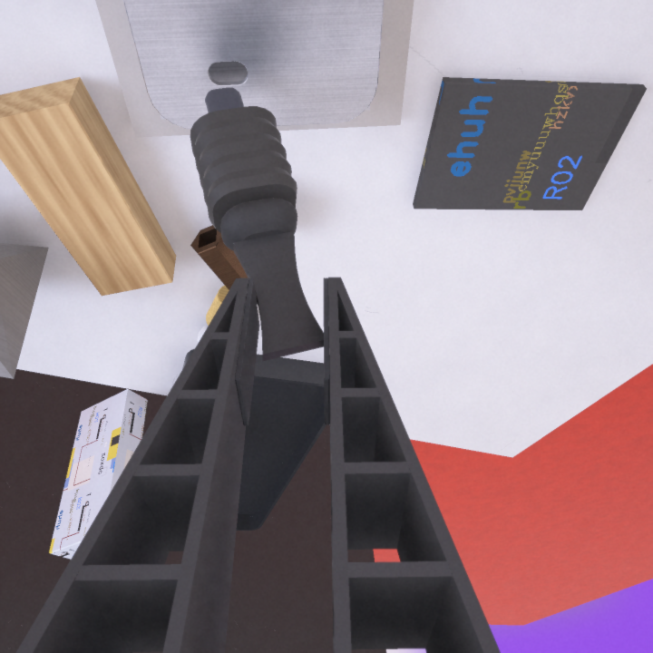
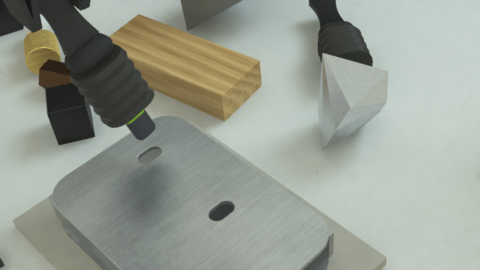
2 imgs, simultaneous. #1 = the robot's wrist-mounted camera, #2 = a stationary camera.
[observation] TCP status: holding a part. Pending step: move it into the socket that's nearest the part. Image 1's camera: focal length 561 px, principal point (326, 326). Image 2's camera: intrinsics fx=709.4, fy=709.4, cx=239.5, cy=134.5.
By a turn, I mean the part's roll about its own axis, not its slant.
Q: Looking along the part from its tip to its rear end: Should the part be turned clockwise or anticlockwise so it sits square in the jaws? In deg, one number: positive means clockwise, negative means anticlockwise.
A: 7
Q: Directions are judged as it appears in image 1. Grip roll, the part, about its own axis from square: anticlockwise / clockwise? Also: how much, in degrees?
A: 7° clockwise
